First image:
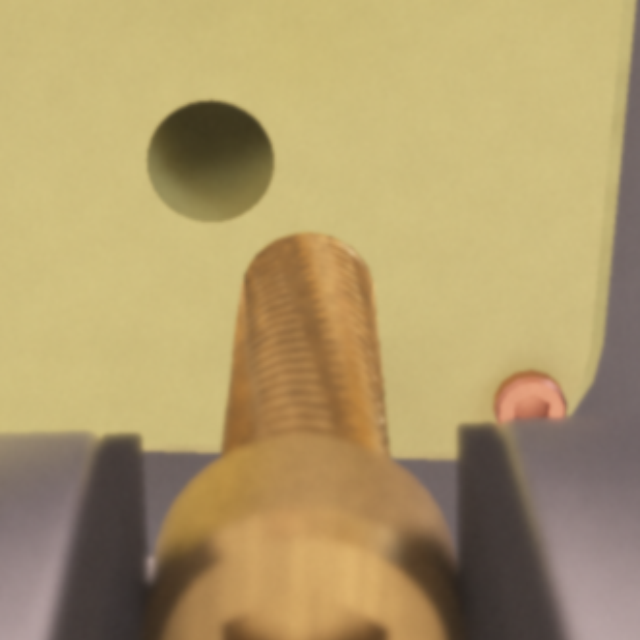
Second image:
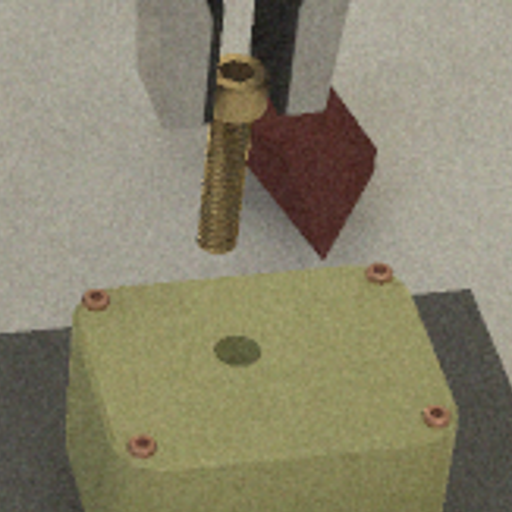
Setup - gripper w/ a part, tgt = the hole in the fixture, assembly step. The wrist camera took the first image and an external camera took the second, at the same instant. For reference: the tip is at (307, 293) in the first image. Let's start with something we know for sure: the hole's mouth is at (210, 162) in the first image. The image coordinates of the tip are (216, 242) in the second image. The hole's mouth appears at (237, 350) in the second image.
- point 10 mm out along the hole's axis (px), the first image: (205, 204)
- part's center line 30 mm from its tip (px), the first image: (305, 549)
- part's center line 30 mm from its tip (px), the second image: (232, 112)
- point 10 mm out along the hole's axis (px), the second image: (241, 311)
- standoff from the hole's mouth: 28.0 mm
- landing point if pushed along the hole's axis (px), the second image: (205, 356)
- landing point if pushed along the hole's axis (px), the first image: (301, 155)
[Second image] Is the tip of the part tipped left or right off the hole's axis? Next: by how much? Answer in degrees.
left, 1.0°
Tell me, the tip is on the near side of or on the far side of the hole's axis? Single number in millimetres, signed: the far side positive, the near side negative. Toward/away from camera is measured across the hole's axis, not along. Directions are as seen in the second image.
-2.6
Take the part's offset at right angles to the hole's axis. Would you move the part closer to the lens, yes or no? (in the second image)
No
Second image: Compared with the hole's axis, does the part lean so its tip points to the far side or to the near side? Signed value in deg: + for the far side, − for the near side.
-0.3
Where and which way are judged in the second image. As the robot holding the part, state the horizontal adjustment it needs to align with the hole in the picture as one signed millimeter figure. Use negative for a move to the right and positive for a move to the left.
-6.1 mm
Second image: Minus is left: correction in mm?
6.1 mm
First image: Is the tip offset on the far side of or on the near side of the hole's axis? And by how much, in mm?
near side, 0.7 mm
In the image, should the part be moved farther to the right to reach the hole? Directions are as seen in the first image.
No
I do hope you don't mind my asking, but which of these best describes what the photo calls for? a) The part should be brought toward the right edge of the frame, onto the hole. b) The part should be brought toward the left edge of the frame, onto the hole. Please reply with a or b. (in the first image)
b
